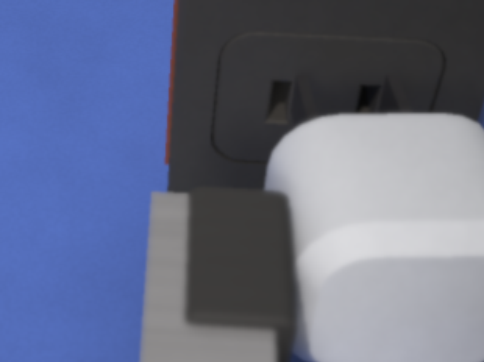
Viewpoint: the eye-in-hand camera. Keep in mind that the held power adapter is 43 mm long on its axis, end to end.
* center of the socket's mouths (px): (323, 104)
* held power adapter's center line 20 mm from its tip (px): (372, 183)
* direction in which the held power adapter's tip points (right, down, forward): [-0.02, -0.66, 0.75]
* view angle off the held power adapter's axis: 38 deg
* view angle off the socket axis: 41 deg
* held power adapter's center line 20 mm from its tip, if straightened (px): (354, 191)
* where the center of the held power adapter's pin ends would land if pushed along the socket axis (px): (341, 79)
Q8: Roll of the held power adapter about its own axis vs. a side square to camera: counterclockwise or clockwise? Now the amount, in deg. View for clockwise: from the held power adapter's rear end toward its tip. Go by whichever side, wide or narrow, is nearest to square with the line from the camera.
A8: 23 deg clockwise
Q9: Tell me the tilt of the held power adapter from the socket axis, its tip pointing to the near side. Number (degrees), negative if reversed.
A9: -3
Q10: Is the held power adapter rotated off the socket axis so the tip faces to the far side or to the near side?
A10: far side
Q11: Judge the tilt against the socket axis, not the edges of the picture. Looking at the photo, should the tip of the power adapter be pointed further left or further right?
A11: It should be pointed further right.
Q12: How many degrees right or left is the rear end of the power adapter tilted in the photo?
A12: 7° right.
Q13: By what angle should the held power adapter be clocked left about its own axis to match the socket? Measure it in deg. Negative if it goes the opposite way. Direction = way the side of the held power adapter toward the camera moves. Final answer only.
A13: 0
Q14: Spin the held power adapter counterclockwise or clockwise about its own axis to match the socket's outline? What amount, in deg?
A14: 0 deg
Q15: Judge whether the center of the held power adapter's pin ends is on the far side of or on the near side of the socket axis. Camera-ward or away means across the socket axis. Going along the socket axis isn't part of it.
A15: near side
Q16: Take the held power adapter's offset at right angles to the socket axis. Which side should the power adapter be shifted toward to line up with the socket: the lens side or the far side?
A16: the far side
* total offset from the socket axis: 5 mm
